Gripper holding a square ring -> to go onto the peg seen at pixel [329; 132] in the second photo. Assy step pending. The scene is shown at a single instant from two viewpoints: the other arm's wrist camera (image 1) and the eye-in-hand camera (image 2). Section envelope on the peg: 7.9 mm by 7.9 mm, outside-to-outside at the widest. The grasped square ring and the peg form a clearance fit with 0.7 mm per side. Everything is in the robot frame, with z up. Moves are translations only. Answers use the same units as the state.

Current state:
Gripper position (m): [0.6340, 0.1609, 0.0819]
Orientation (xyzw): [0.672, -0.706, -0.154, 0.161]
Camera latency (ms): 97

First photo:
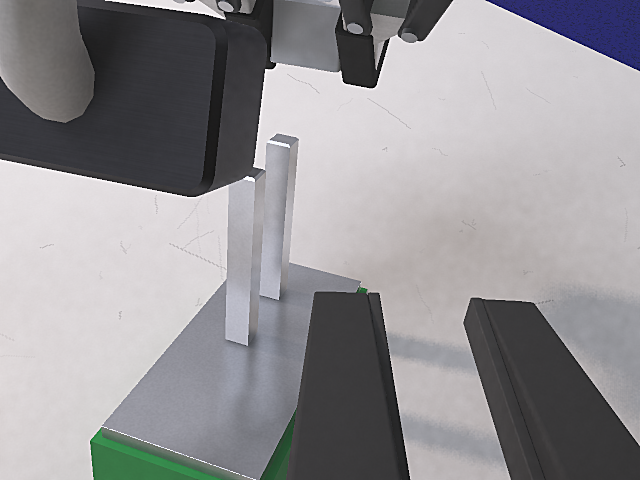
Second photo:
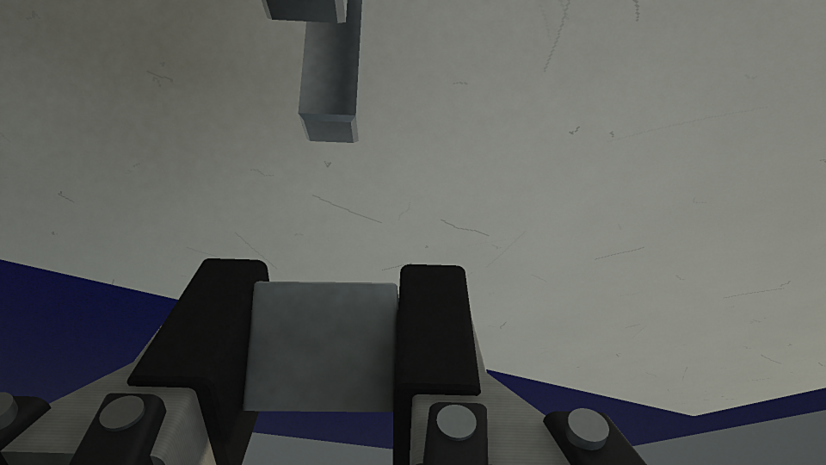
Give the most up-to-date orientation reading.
[0.672, -0.706, -0.154, 0.161]

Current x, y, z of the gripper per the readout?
[0.6340, 0.1609, 0.0819]
